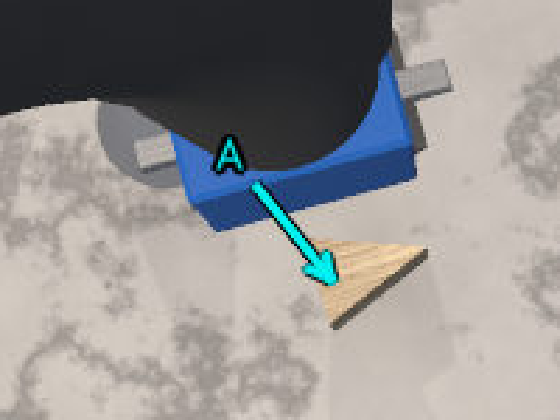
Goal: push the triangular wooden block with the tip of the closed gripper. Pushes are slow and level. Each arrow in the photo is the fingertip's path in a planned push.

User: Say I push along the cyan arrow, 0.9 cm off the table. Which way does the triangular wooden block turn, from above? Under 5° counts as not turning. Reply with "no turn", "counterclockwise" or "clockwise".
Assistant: counterclockwise
